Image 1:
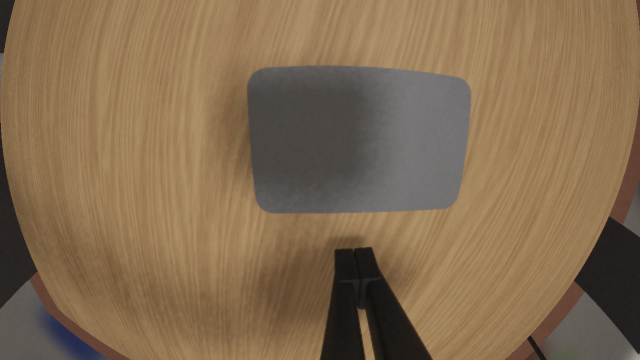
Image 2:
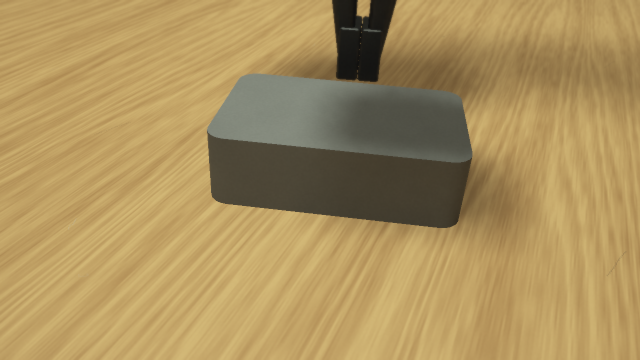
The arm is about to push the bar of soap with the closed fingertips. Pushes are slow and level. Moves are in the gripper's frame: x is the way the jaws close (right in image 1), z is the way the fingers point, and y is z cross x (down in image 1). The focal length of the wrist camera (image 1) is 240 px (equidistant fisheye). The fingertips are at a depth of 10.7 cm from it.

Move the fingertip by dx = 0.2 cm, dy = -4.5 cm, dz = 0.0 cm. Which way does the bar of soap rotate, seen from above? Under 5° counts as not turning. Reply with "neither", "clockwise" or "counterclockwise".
neither
